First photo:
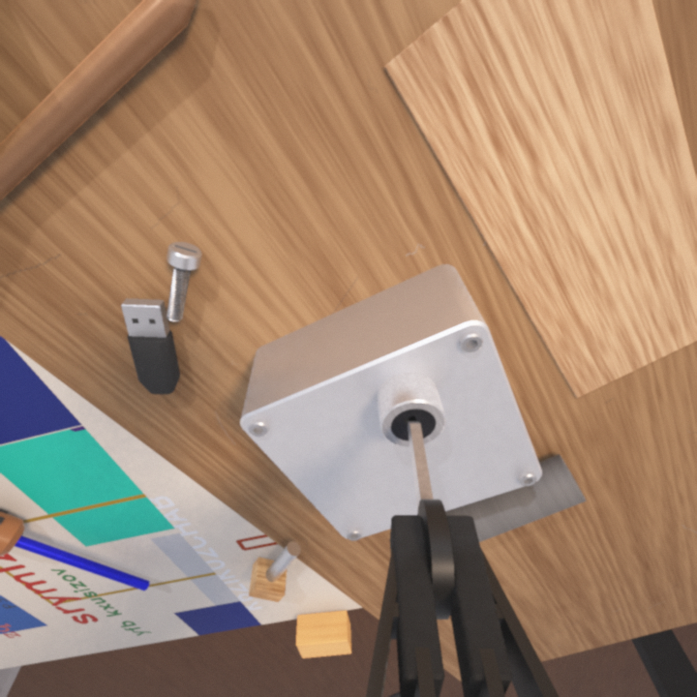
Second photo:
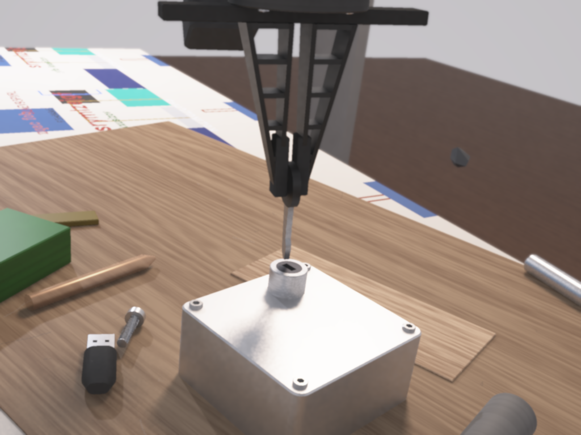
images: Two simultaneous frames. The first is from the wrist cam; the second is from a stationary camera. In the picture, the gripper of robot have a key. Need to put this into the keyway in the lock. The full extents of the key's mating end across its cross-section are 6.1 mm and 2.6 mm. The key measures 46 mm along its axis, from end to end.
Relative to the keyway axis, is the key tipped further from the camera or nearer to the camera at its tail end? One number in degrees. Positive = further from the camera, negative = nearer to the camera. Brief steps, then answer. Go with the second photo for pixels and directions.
If it were straight, the key would be seen about 63° from end-on
It's seen about 64° from end-on
Its tail end leans 64 - 63 = 1° further from the camera, so its tip points nearer to the camera
Final answer: 1
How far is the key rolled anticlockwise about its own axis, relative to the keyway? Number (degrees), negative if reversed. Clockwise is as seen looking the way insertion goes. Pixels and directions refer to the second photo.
-26
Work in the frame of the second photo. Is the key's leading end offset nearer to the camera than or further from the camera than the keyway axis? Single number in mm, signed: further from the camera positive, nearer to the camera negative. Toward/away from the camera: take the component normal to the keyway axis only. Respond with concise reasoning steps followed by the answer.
The second photo: tip at (286, 258), keyway at (289, 267)
The first photo: tip at (413, 424), keyway at (413, 425)
Let g be the gap along the axis, d the offset away from the second photo's camera, and s the offset to the right in the second photo
s ≈ -1.9 mm
In the second photo it looks 3.7 mm out along the axis: 0.89 g + 0.46 d = 3.7
In the first photo it looks -0.3 mm out along the axis: 0.73 g - 0.57 d + 0.38 s = -0.3
Solving: g = 2.7 mm, d = 2.8 mm
Final answer: 2.8
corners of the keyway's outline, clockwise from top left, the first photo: (403, 419), (414, 415), (423, 431), (412, 435)
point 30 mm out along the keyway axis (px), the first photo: (435, 528)
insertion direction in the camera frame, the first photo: [-0.04, -0.58, 0.81]
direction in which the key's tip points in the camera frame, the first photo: [0.02, -0.55, 0.83]
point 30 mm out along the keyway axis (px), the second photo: (297, 206)
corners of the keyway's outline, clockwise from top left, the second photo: (281, 265), (286, 263), (296, 269), (291, 271)
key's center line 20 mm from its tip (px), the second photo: (288, 218)
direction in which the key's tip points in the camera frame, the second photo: [-0.05, 0.92, 0.38]
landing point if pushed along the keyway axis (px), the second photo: (285, 263)
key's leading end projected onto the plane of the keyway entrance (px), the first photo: (411, 416)
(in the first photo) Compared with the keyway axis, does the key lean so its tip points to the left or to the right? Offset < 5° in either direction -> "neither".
neither
